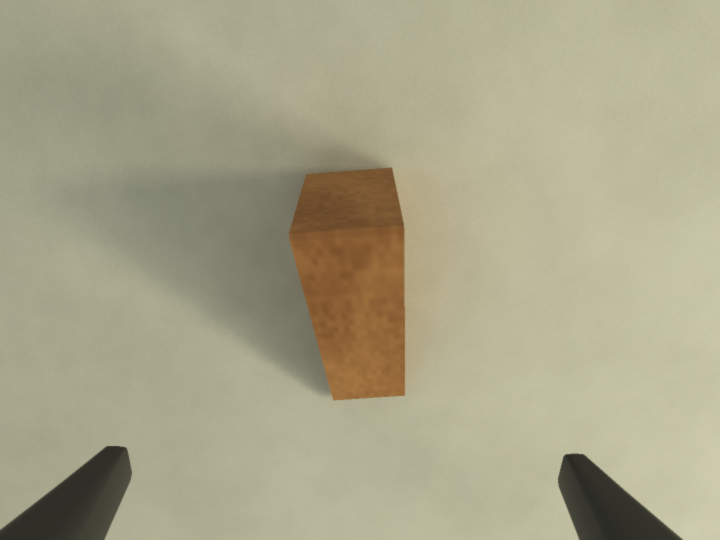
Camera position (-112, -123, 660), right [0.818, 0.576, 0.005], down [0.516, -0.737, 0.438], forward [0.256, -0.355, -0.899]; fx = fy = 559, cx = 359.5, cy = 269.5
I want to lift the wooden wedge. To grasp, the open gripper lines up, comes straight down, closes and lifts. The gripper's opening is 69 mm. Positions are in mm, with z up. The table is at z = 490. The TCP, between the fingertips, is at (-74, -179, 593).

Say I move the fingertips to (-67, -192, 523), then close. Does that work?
No.

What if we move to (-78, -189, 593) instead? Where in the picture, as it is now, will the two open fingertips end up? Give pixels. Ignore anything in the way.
(87, 488) and (506, 494)

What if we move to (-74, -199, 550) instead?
(159, 378) and (444, 383)

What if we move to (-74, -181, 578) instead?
(157, 402) and (528, 409)

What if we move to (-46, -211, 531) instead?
(251, 412) and (486, 416)

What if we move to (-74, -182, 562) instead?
(178, 358) and (504, 365)
